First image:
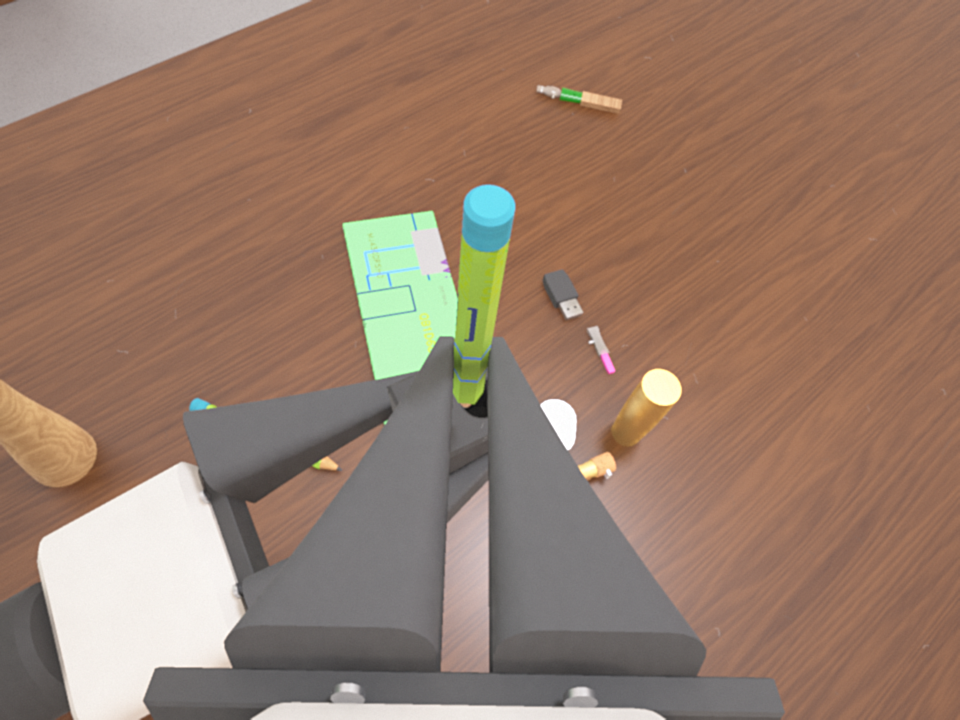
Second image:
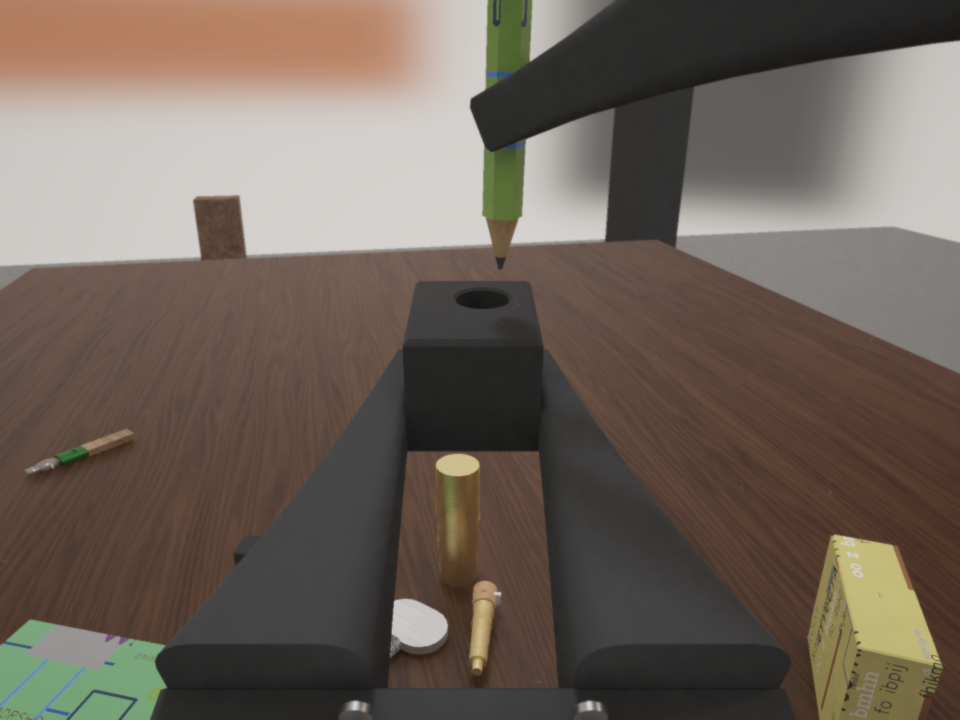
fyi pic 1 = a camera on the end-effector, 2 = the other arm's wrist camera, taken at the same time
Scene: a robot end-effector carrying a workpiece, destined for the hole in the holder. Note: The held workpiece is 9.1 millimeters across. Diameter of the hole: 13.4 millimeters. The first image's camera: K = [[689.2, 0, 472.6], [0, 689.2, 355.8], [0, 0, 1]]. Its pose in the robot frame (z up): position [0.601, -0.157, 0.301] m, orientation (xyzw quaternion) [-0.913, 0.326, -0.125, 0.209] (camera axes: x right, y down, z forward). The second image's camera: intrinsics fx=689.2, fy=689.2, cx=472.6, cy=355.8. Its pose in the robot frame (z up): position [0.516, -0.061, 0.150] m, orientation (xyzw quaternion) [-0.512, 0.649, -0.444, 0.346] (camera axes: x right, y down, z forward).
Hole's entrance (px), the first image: x=481, y=397
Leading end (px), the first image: x=465, y=406
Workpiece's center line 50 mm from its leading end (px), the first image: x=474, y=328
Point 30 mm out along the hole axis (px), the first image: x=484, y=357
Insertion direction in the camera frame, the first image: [-0.01, 0.43, 0.90]
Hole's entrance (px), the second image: x=482, y=297
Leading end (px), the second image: x=500, y=268
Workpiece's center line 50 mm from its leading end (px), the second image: x=508, y=31
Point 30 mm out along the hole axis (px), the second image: x=483, y=176
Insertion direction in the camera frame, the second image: [0.00, 0.89, 0.45]
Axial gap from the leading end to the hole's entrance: 10.4 mm
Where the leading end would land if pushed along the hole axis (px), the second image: x=499, y=310
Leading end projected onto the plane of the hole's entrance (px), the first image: x=465, y=418
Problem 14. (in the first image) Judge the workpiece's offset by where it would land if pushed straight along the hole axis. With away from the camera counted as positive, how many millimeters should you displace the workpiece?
7.4 mm
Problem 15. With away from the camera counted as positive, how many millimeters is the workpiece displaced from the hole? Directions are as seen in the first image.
-7.4 mm
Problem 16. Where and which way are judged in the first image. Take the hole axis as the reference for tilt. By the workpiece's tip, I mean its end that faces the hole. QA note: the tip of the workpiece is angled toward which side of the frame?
Left
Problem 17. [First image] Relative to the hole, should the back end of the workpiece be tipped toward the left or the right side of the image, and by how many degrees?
Toward the left side, 3 degrees
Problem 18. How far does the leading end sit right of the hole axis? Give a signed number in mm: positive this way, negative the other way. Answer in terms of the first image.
-5.1
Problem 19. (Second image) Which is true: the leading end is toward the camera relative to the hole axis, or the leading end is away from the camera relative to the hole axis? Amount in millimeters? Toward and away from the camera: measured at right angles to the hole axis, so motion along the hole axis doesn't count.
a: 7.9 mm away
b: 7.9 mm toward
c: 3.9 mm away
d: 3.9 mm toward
b
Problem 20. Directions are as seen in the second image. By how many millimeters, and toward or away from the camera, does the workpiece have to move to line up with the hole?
7.9 mm away from the camera.
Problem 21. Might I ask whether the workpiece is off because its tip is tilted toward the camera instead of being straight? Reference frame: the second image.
Yes
